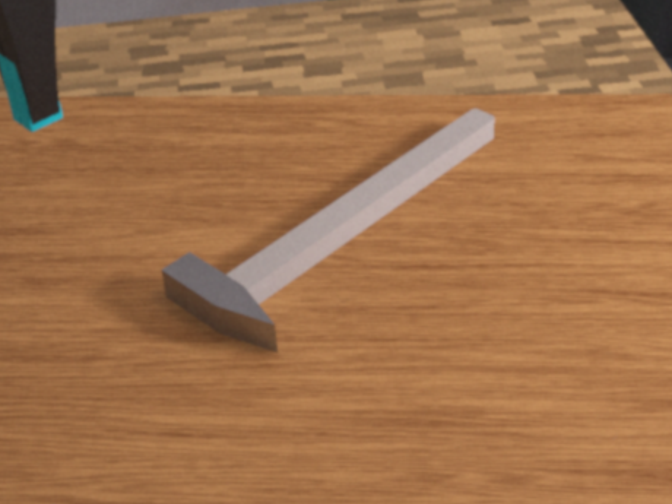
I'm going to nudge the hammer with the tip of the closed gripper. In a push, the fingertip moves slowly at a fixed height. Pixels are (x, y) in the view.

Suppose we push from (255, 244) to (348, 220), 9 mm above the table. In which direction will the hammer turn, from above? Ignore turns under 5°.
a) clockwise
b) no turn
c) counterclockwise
a
